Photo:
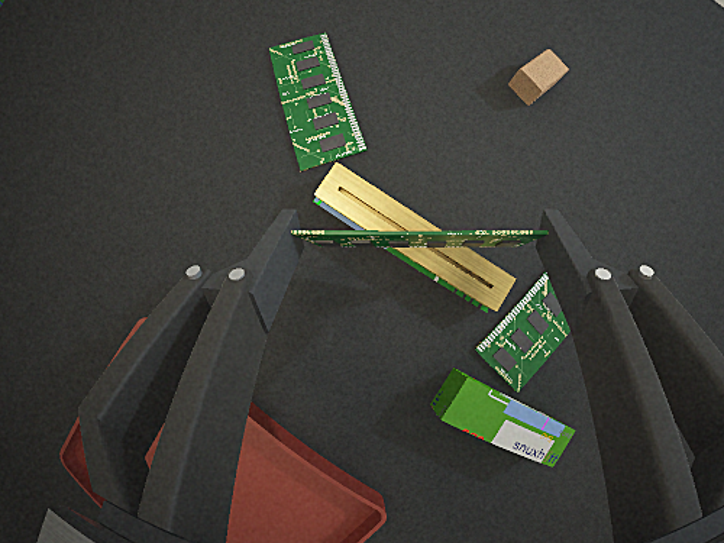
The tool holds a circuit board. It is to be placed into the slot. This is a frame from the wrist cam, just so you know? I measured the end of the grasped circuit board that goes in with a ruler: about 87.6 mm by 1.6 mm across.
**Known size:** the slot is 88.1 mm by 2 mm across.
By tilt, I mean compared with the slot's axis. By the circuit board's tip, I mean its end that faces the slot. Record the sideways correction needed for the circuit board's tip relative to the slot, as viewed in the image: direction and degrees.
Left, 7°
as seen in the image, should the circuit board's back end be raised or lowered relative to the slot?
it should be lowered.
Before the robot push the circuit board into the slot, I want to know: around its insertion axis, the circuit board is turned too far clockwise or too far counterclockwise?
Too far counterclockwise
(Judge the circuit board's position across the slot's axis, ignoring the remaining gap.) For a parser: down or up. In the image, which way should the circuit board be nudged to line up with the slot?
up
